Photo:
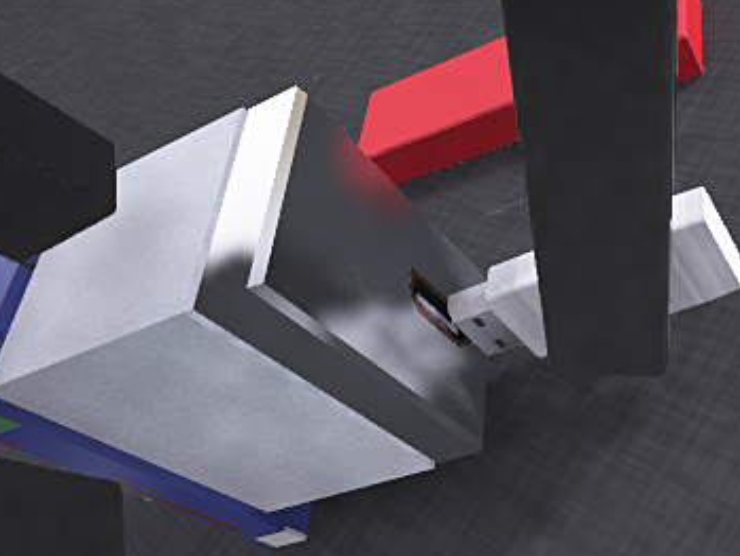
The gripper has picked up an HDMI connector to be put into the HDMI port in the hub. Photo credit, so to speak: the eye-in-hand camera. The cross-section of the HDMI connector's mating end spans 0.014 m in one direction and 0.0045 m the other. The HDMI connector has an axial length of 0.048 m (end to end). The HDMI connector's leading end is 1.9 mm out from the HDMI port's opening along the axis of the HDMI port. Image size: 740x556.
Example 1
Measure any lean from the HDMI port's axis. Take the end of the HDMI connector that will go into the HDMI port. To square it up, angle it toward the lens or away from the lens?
Toward the lens
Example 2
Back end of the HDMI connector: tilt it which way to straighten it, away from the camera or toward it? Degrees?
Away from the camera, 1.8°
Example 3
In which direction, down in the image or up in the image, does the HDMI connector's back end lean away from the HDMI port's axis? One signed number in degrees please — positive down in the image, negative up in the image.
-1.5
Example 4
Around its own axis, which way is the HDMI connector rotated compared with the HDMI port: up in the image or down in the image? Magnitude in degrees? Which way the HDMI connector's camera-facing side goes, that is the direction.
up, 4.9 degrees
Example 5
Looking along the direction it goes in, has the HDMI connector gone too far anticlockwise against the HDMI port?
No
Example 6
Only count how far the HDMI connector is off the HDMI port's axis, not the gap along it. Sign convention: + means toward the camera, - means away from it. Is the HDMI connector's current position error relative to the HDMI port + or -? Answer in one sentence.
The error is -.
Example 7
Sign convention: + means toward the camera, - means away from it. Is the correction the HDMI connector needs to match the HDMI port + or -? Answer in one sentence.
The correction is +.
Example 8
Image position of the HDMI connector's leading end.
(471, 330)
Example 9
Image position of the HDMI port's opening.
(441, 313)
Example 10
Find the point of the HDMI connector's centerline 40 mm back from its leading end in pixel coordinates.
(677, 255)
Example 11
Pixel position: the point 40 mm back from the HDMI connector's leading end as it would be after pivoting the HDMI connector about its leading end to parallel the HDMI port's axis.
(681, 260)
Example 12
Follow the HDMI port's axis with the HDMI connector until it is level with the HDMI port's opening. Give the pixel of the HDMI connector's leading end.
(462, 333)
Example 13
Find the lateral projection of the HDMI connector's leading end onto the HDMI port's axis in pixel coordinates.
(450, 309)
